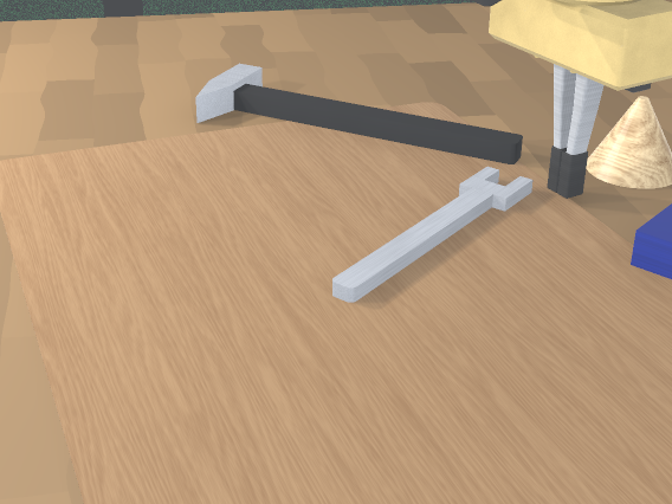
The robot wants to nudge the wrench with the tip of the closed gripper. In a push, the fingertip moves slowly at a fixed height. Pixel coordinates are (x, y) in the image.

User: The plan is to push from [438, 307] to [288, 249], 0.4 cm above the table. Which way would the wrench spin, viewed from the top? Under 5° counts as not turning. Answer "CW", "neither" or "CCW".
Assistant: CW
